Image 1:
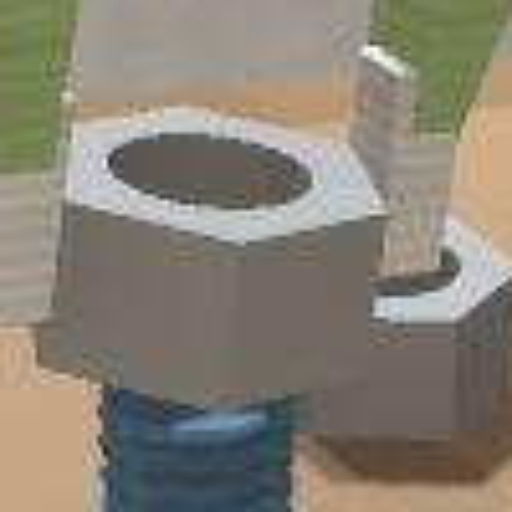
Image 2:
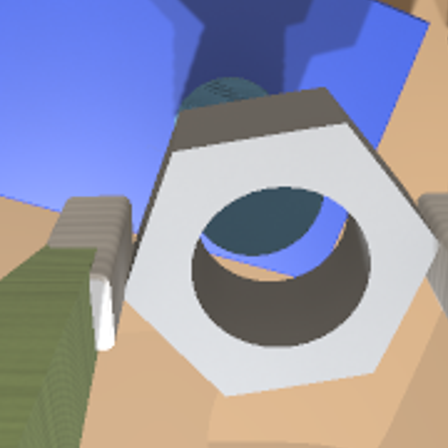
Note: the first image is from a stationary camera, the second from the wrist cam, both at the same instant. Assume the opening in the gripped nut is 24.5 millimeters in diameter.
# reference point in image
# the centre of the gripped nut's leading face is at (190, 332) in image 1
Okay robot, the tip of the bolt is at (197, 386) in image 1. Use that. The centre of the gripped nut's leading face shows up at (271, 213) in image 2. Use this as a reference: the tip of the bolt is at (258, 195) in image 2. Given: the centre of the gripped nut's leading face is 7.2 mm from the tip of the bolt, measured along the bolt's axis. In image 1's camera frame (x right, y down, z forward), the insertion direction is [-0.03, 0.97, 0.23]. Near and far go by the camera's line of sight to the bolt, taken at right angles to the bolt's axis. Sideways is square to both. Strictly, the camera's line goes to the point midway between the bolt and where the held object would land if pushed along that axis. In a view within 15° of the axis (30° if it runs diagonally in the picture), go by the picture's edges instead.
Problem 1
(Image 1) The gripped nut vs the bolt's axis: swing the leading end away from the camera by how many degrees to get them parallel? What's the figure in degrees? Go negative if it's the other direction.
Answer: 3
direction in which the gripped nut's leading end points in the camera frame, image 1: [-0.13, 0.98, 0.17]
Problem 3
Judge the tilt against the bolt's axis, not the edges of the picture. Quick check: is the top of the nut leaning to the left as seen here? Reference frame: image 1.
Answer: No.
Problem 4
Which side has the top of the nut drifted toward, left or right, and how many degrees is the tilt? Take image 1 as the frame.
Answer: Right, 6°
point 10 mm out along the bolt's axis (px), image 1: (198, 309)
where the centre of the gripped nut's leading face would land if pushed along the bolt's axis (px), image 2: (264, 196)
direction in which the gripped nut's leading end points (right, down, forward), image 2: [-0.02, -0.43, 0.90]
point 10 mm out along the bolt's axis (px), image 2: (268, 219)
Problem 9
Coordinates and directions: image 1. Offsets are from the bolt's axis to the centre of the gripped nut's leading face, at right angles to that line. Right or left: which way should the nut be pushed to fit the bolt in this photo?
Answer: It should be pushed to the right.
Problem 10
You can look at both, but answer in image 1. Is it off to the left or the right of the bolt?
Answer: left
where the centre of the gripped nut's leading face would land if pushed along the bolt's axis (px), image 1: (189, 387)
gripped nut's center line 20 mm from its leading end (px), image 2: (281, 270)
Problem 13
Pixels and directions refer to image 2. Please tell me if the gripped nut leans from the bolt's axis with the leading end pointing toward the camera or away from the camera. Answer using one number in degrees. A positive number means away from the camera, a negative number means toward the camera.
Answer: 3
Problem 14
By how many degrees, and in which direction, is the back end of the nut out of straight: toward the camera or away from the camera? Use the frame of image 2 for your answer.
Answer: 3°, toward the camera
